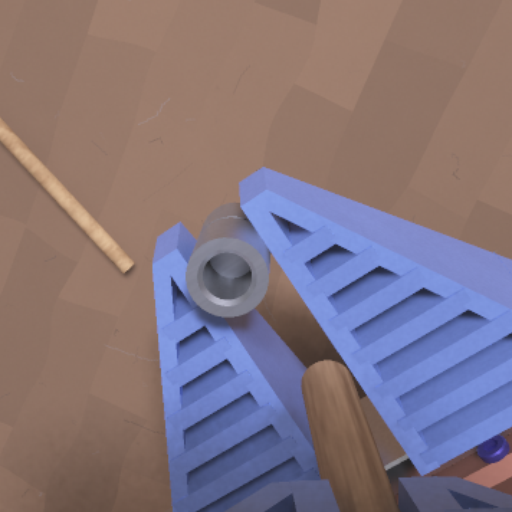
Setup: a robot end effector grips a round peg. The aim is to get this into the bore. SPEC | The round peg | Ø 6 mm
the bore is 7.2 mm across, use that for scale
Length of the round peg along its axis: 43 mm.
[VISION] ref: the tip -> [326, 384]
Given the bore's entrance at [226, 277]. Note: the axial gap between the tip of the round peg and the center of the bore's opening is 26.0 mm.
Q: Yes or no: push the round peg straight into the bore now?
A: No. Tilt the round peg's back end 4° to the left, pivoting on its tip. Move the round peg 13.5 mm to the left and 3.8 mm toward the viewer. Then guide it straight in.
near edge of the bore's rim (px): [227, 254]
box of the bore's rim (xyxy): [202, 254, 251, 301]
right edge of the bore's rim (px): [251, 279]
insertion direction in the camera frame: [0.11, -0.25, 0.96]
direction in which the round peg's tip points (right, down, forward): [0.03, -0.25, 0.97]
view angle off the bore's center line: 18°
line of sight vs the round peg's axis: 25°
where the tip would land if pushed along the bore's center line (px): [319, 309]
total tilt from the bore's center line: 4°
